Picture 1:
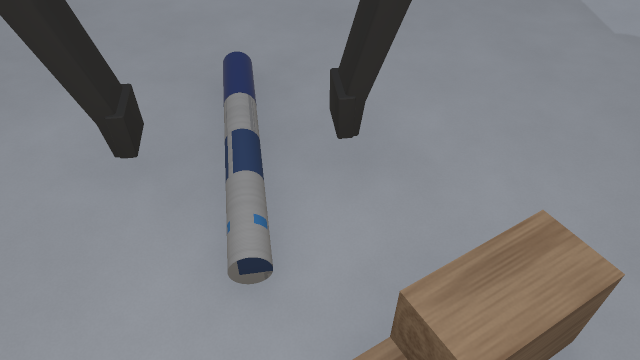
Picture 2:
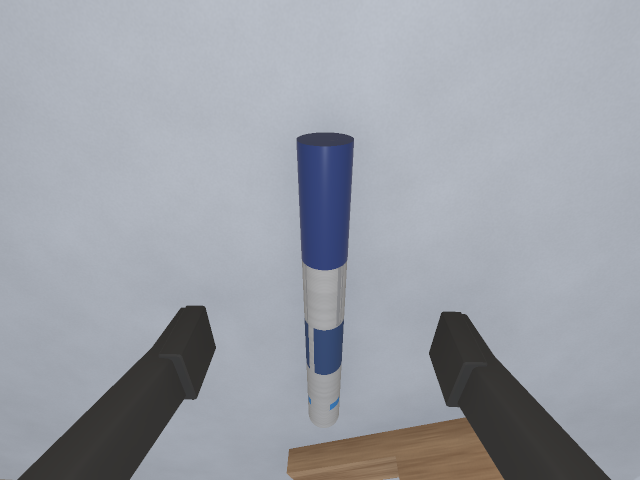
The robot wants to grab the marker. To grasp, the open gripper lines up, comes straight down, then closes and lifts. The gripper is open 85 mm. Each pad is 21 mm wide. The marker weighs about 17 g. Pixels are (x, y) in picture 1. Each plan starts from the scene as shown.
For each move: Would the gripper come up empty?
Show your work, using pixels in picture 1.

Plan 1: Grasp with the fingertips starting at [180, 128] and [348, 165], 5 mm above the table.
Way in: clear.
The fingers overlap it by 12 mm from their tips.
Width at the pads: 25 mm
Once gripped, the pads press on it head-on.
Weight: about 17 g
Center of mass: [242, 143], 6 mm horizontally from the middle of where it's gripped
The pads can hold that.
Answer: No

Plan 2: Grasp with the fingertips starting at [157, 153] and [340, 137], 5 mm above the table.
Way in: clear.
The fingers overlap it by 11 mm from their tips.
Width at the pads: 15 mm
Once gripped, the pads press on it head-on.
Weight: about 17 g
Center of mass: [242, 143], 2 mm horizontally from the middle of where it's gripped
The pads can hold that.
Answer: No
